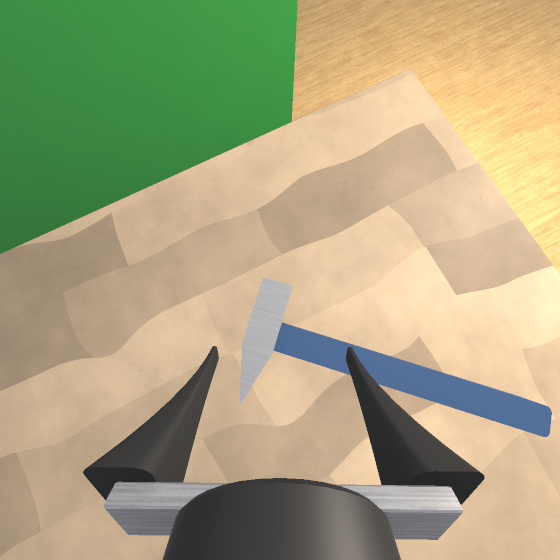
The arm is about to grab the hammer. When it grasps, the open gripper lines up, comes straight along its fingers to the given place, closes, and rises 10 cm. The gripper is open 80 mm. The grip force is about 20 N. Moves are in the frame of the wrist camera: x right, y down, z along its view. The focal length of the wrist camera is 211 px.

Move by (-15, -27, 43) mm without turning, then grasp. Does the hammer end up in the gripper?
Yes.

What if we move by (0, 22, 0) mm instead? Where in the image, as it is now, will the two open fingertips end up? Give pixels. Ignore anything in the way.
(218, 387) and (346, 388)

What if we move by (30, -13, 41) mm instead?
(269, 318) and (367, 319)

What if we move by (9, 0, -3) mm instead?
(231, 353) and (362, 354)

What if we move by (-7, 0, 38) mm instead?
(222, 336) and (322, 336)

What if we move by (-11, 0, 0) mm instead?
(201, 352) and (329, 352)

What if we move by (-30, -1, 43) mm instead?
(196, 332) and (293, 333)

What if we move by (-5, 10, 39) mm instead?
(225, 348) and (324, 348)
